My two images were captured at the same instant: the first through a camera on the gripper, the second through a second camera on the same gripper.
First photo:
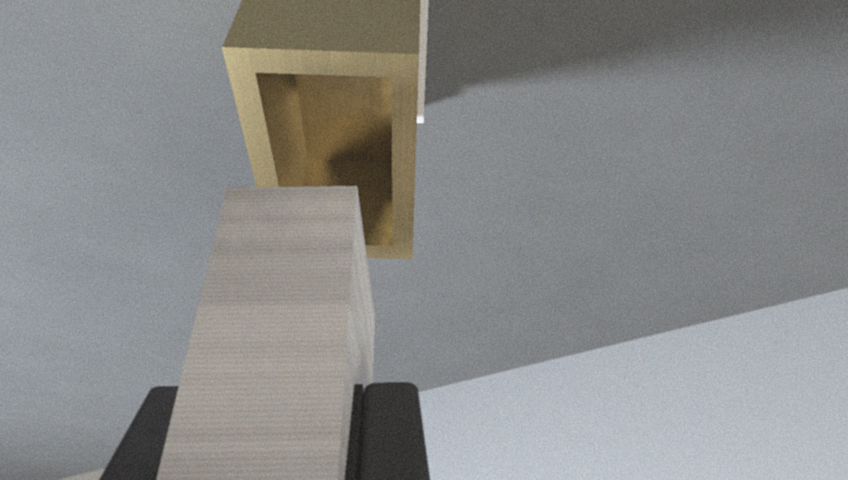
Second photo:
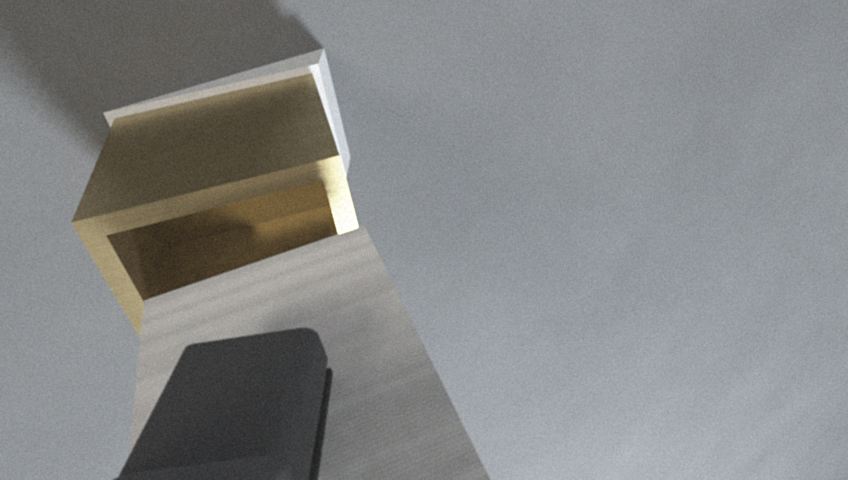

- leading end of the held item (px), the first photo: [312, 259]
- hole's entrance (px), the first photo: [333, 171]
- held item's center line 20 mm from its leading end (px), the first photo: [300, 360]
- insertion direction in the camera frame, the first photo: [0.01, -0.76, 0.65]
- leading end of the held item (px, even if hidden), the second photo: [275, 300]
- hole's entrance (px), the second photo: [235, 251]
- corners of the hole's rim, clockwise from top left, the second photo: [105, 235], [323, 180], [347, 265], [152, 318]
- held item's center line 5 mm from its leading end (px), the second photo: [278, 316]
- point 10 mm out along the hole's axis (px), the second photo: [235, 280]
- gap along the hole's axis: 16.2 mm
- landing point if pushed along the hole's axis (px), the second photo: [270, 253]
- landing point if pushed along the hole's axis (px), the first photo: [323, 196]

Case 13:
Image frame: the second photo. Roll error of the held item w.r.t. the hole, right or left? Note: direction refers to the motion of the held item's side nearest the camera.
left

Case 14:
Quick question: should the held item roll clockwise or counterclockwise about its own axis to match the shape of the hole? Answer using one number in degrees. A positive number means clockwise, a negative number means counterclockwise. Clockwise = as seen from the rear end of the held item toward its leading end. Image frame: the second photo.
2.1

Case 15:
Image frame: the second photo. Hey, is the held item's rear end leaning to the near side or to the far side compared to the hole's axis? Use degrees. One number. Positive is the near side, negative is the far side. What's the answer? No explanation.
2.7

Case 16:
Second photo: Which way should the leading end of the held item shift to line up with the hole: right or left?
left

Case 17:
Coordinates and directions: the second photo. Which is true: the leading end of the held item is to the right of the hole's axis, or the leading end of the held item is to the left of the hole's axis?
right

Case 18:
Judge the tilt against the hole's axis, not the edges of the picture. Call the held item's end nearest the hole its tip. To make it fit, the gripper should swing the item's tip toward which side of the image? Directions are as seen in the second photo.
Right

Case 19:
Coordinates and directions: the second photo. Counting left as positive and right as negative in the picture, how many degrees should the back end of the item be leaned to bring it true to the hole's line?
3.5°

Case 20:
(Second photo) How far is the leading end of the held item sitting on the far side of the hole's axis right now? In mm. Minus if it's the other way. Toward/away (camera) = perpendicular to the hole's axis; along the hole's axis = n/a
0.9
